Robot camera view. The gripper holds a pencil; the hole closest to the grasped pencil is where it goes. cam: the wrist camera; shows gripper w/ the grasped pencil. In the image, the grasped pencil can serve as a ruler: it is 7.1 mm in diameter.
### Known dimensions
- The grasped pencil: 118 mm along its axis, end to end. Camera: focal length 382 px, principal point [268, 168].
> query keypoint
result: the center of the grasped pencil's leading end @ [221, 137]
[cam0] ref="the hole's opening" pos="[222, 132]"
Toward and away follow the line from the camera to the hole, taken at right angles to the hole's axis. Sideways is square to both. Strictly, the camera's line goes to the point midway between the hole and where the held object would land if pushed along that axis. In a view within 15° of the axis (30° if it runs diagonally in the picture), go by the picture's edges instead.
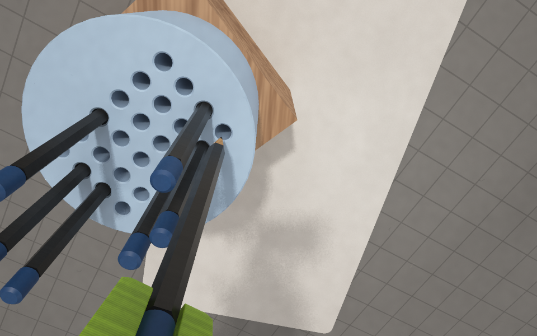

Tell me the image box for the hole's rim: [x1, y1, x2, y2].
[214, 124, 231, 140]

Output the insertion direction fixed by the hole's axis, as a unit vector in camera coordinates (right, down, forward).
[0.00, -0.40, 0.92]

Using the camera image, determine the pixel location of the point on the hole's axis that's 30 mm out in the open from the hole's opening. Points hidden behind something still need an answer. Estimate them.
[214, 157]

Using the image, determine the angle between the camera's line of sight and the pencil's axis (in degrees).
21°

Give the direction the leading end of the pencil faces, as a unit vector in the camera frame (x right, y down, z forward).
[0.00, -0.40, 0.91]

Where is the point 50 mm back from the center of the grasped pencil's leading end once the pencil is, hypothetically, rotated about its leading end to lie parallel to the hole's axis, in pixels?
[204, 187]

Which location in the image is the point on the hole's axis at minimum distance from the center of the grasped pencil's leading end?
[221, 137]

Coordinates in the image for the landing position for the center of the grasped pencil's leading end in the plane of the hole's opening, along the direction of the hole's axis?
[222, 132]
